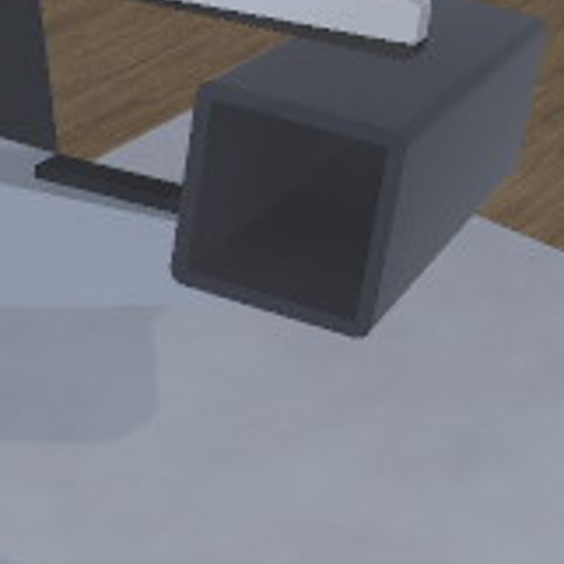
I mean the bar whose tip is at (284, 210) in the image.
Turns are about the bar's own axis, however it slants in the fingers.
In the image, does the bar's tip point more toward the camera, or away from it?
toward

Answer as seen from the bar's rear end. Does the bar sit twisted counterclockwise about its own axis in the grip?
yes
